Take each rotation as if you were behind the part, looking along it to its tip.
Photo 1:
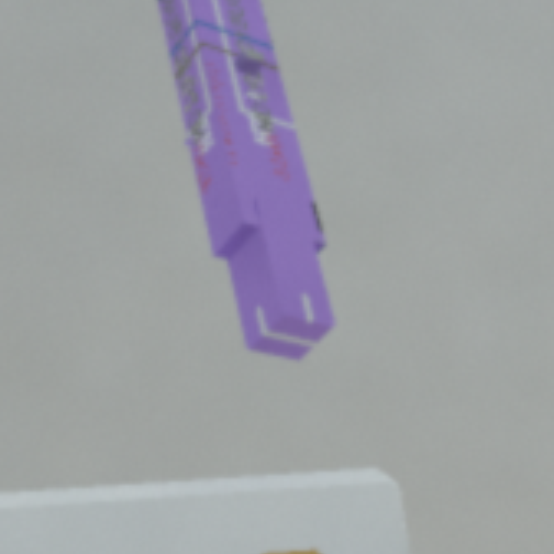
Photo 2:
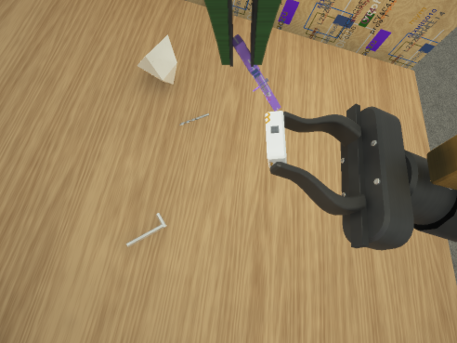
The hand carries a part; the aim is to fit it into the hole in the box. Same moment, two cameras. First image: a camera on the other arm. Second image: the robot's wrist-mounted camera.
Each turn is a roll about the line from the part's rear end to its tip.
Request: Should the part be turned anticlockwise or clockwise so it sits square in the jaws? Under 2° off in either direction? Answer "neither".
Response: clockwise
